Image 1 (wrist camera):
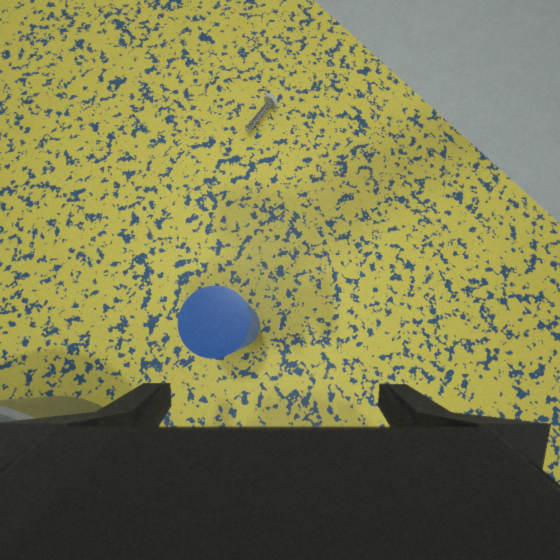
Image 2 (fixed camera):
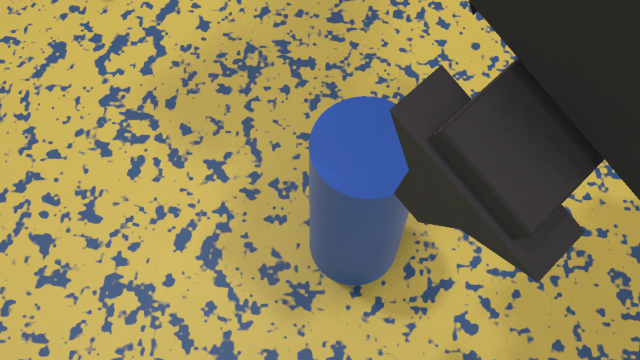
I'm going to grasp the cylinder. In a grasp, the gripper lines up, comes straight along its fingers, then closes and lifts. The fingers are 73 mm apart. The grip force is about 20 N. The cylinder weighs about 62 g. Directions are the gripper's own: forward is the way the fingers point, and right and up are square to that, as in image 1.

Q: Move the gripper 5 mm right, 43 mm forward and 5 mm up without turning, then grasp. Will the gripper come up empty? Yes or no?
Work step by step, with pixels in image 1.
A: Open fingertips: [212, 335] and [356, 336]
Their height above the table: 65 mm
Way in: a finger hits the cylinder at [203, 356].
Answer: Yes

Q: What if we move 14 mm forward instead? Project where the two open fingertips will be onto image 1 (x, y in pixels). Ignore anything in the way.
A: [184, 374] and [365, 374]
